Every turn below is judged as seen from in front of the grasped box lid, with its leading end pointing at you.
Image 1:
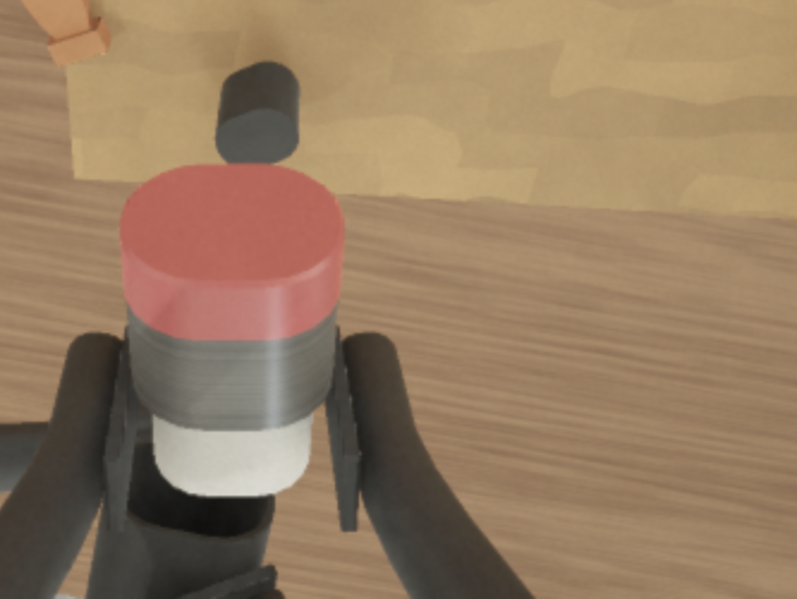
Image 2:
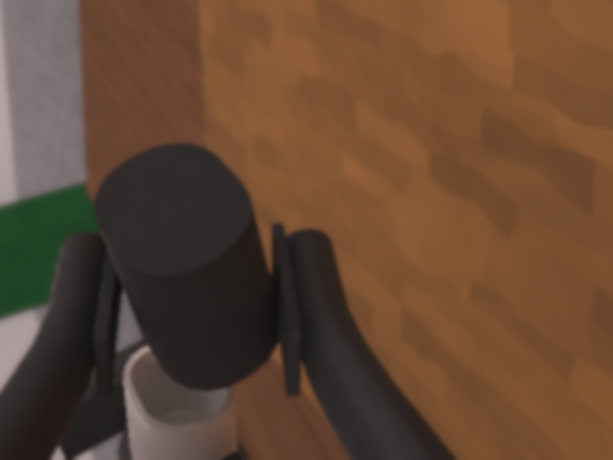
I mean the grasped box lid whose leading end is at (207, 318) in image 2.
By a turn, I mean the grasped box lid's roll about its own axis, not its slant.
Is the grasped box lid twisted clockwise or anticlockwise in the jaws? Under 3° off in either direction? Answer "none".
clockwise
